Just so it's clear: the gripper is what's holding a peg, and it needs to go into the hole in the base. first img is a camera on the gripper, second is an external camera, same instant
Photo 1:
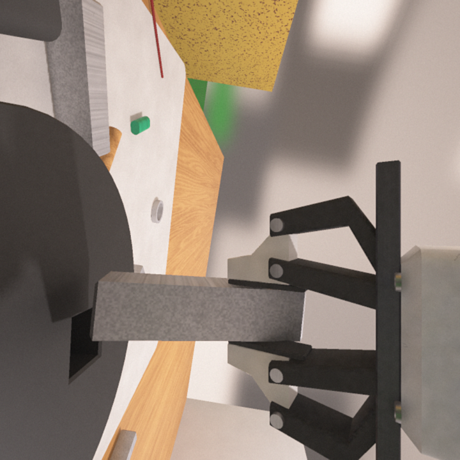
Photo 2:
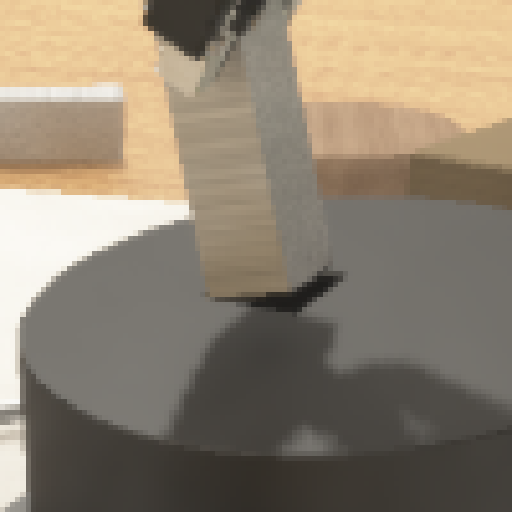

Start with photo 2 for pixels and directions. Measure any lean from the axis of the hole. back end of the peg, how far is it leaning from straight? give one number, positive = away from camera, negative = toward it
+10°

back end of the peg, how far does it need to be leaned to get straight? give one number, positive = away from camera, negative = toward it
-10°

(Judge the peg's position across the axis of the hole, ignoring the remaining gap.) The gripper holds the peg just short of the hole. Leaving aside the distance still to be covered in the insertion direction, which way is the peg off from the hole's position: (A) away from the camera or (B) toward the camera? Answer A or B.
B

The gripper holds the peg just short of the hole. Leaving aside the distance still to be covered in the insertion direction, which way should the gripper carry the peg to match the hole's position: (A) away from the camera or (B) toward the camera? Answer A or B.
A

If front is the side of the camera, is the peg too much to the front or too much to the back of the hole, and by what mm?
Too much to the front, 17.1 mm.

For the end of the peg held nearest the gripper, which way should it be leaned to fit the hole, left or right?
right

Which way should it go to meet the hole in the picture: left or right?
Right
